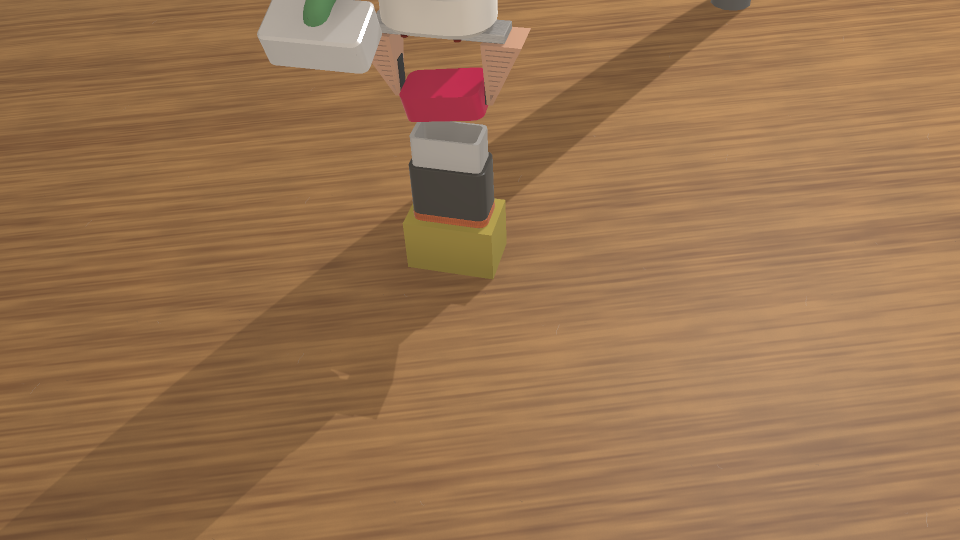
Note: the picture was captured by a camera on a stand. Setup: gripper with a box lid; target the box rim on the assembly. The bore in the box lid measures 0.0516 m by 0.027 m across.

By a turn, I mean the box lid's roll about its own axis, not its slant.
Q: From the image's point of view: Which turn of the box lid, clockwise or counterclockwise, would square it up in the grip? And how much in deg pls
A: 1° clockwise
